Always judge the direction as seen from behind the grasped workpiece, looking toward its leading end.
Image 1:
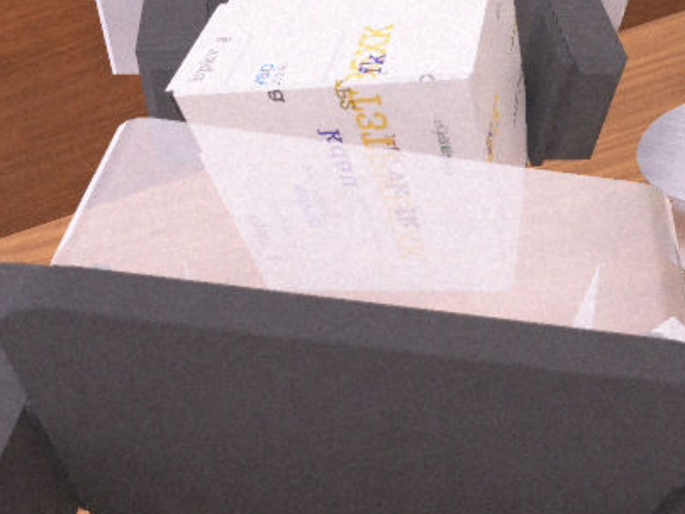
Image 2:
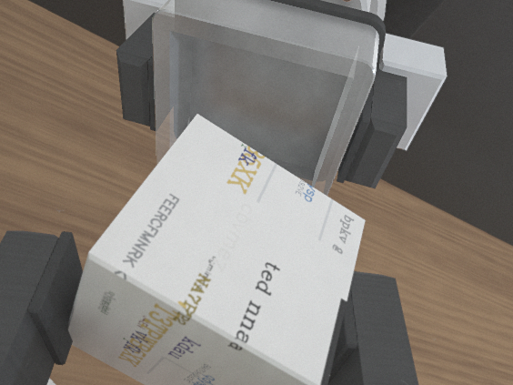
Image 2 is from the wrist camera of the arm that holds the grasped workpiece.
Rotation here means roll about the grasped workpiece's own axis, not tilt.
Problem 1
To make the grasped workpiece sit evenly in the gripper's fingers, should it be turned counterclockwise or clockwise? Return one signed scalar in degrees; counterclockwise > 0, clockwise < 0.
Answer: +18
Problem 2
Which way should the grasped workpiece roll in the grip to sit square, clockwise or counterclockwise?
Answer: counterclockwise
